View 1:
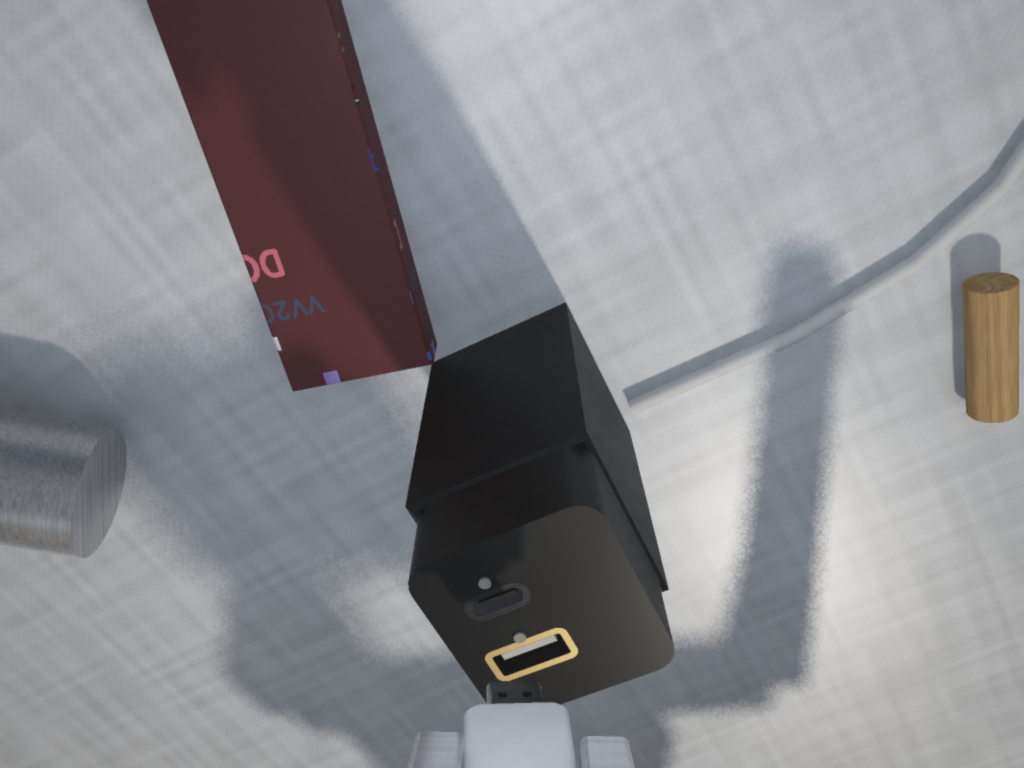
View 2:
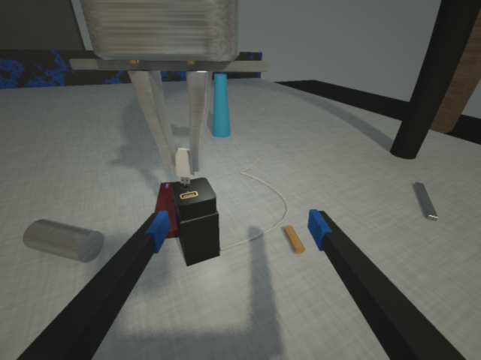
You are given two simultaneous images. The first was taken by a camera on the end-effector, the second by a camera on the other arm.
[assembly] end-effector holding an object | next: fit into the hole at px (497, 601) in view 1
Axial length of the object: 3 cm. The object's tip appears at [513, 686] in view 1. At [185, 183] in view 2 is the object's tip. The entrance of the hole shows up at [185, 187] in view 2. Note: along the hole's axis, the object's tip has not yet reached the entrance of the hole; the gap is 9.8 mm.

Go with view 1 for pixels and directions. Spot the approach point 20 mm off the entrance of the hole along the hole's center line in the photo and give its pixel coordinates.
[495, 702]

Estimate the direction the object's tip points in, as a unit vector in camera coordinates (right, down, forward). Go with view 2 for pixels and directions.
[-0.08, 0.90, 0.43]

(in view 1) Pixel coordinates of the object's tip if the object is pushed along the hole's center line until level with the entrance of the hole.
[513, 639]

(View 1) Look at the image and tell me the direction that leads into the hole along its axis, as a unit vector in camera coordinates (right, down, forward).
[0.00, -0.46, 0.89]

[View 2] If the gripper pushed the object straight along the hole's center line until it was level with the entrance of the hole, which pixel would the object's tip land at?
[186, 192]

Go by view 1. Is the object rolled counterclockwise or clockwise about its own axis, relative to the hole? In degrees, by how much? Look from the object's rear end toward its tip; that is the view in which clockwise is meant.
Clockwise, 27°

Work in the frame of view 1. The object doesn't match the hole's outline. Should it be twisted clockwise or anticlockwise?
anticlockwise

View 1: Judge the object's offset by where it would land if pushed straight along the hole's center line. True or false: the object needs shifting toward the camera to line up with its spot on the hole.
True

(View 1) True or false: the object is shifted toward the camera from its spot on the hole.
False

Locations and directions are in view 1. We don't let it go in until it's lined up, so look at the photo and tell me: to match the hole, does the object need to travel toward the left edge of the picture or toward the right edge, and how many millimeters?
Toward the left edge, 3 mm

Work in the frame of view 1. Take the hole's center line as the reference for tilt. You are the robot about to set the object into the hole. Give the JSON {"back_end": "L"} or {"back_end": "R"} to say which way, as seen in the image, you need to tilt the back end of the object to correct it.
{"back_end": "L"}

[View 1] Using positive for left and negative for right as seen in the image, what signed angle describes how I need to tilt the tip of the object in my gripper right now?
-2°

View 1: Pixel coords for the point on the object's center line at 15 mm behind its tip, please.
[519, 761]

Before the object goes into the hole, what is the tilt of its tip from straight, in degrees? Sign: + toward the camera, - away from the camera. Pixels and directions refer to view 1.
-7°

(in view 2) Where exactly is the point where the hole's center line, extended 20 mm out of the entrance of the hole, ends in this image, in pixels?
[183, 168]

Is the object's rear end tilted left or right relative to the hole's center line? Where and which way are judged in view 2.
Right
